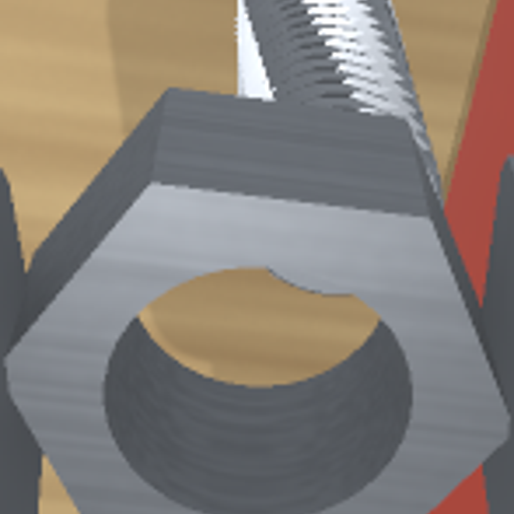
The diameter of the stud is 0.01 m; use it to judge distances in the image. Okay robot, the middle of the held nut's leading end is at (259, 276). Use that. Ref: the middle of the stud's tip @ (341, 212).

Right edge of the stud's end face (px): (444, 204)
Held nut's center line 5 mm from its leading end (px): (258, 344)
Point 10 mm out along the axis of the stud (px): (359, 338)
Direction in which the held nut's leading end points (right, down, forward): [0.01, -0.41, 0.91]
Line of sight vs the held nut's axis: 31 deg
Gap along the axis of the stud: 8 mm
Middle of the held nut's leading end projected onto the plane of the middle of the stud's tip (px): (257, 187)
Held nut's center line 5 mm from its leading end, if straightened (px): (261, 348)
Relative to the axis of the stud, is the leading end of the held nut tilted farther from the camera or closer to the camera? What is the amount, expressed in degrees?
2 deg farther
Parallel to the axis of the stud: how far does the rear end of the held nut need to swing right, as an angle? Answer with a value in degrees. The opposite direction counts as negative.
1
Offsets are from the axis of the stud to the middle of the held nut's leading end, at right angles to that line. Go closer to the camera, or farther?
Farther.
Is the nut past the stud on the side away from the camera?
No
